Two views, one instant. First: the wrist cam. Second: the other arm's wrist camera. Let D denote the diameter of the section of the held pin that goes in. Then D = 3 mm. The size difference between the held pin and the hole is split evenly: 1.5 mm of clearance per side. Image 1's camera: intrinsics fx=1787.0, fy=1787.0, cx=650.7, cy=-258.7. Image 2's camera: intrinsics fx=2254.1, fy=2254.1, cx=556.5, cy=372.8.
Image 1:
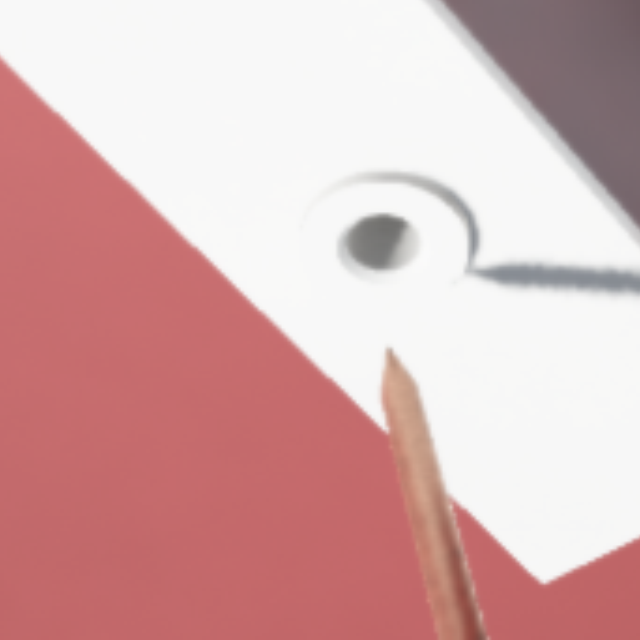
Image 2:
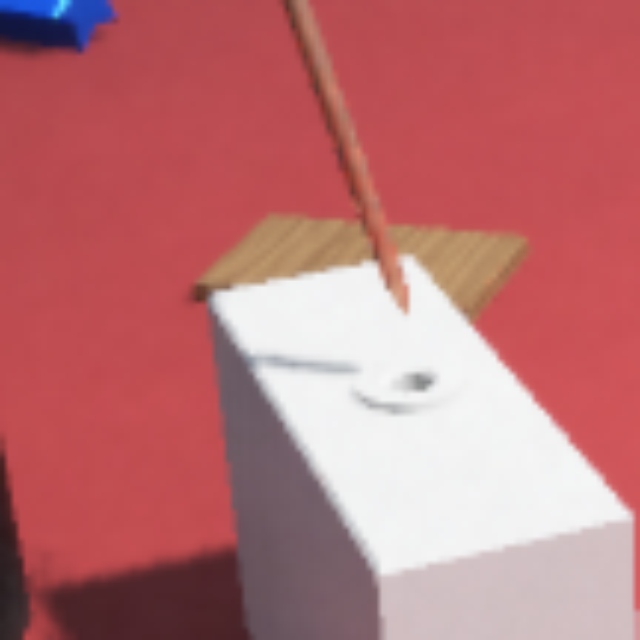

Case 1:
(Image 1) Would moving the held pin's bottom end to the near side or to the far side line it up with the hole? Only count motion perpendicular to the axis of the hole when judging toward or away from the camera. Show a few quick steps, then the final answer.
Image 1: leading end at [387, 347], hole at [383, 249]
Image 2: leading end at [407, 315], hole at [410, 379]
Let g be the gap along the axis, d the offset away from image 1's camera, and s the offset to the right in image 1
s ≈ 1.3 mm
In image 1 it looks 7.2 mm out along the axis: 0.67 g + 0.74 d = 7.2
In image 2 it looks 8.0 mm out along the axis: 0.9 g + 0.39 d + 0.2 s = 8.0
Solving: g = 7.2 mm, d = 3.2 mm
Final answer: Near side

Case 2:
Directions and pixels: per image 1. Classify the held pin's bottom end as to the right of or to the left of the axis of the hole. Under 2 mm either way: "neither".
neither

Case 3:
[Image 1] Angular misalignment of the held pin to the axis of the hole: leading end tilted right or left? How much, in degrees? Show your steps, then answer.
Leading end at [387, 347]
20 mm back along its center line: [444, 565]
If it were straight, that would be at [361, 571]
The difference has a component of 82.1 px right
At about 14.95 px/mm, that's 82.1 / 14.95 = 5.5 mm
Its back end leans asin(5.5 / 20) = 16° that way, so its leading end points left
Final answer: 16 deg left

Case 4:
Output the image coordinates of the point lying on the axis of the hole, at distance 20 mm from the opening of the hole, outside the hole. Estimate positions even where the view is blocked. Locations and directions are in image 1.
[357, 449]

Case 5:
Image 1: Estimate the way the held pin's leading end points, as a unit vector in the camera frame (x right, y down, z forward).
[-0.31, -0.45, 0.84]

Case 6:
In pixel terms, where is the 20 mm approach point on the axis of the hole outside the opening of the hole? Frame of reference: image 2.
[398, 232]

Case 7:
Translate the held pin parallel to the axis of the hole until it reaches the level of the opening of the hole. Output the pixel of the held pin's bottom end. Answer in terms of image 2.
[411, 367]

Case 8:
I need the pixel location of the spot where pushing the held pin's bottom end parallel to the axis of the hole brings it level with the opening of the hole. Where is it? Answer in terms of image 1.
[395, 280]

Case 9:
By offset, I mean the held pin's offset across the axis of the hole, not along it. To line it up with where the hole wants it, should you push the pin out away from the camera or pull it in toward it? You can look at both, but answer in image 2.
Pull in

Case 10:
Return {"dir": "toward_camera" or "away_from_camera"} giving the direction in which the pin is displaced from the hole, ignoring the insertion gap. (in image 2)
{"dir": "away_from_camera"}

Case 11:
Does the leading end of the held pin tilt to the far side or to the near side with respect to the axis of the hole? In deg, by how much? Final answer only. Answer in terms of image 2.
7 deg to the near side

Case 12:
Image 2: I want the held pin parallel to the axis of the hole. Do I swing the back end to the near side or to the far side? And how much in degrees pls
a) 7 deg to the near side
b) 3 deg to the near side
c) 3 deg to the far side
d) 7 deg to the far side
a
